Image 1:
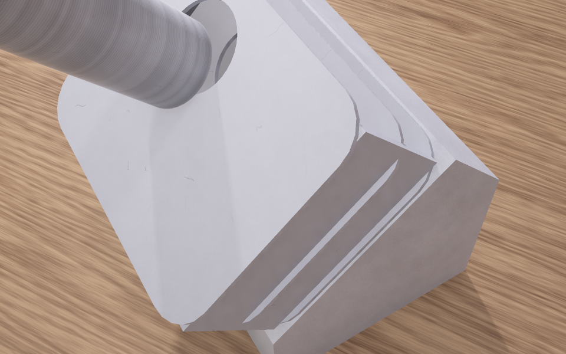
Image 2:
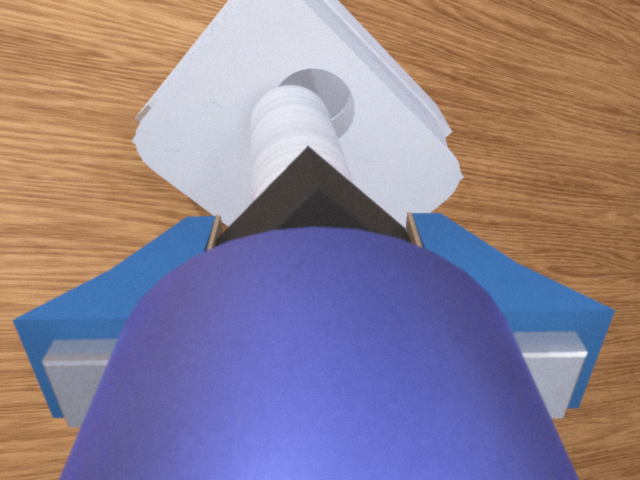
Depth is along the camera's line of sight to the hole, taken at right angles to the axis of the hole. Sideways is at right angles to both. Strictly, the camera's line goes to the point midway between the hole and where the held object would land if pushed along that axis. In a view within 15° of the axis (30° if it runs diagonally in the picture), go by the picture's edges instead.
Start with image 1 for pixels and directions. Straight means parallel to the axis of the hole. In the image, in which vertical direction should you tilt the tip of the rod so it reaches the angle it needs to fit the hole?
Up

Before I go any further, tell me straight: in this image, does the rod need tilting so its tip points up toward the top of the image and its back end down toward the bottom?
Yes

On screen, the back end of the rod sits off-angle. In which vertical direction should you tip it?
Down

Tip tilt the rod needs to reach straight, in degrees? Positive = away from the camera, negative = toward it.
-5°

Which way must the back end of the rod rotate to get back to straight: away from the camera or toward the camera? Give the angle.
Away from the camera, 5°

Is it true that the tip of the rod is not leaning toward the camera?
Yes

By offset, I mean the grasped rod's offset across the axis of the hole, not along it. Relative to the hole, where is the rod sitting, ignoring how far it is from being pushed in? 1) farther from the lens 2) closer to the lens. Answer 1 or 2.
1

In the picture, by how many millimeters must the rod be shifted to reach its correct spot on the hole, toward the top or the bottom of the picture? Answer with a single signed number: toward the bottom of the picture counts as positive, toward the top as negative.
-8 mm

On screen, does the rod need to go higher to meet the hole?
Yes
